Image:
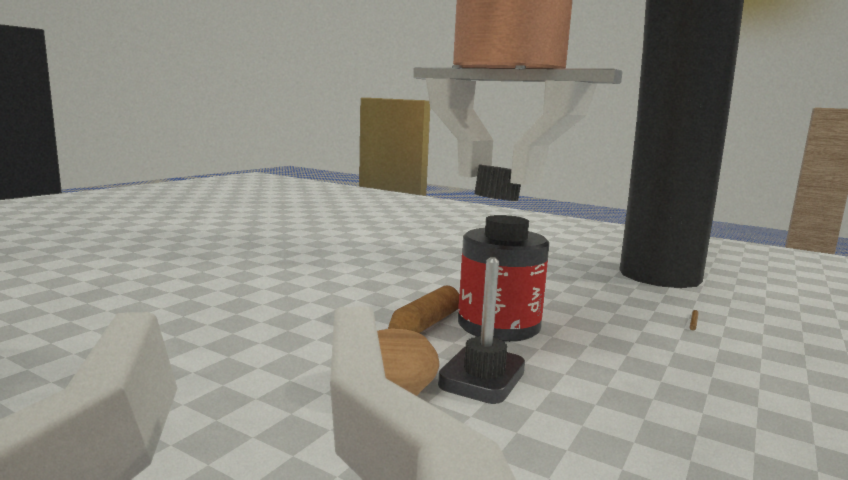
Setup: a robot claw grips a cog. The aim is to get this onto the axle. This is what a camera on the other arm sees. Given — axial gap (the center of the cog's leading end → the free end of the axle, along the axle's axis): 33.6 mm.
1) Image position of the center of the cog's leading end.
[496, 197]
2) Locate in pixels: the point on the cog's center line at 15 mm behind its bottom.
[500, 168]
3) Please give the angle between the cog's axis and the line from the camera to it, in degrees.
85 degrees
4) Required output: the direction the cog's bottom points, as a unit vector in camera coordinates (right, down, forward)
[-0.14, 0.97, 0.17]
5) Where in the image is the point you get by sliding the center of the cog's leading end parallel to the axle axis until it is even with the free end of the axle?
[491, 258]
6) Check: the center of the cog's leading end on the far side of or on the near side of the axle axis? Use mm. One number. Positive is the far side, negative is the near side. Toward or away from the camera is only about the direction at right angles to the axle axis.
-1.6
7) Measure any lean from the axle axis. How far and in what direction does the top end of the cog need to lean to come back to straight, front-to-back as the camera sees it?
5° toward the camera
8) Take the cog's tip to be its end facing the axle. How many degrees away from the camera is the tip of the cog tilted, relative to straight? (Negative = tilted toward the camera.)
-5°
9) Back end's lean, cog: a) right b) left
a
